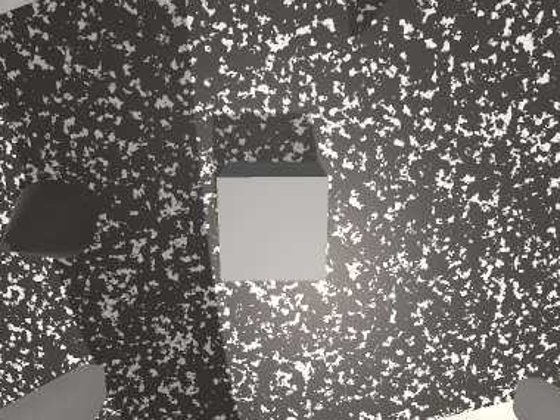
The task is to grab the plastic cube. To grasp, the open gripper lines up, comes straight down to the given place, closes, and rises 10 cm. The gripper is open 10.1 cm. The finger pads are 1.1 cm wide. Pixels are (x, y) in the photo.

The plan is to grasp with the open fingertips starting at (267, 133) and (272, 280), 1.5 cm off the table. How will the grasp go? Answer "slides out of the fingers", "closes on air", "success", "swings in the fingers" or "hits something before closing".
success
